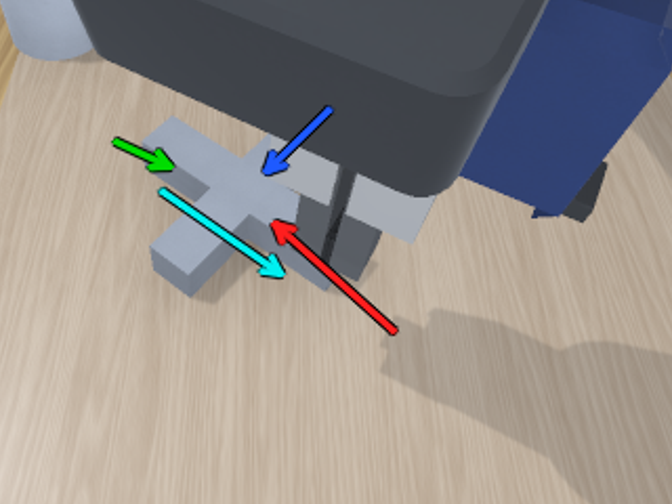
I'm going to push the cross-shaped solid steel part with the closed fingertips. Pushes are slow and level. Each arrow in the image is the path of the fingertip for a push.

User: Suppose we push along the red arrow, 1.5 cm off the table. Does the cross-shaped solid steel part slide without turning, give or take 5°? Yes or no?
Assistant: Yes
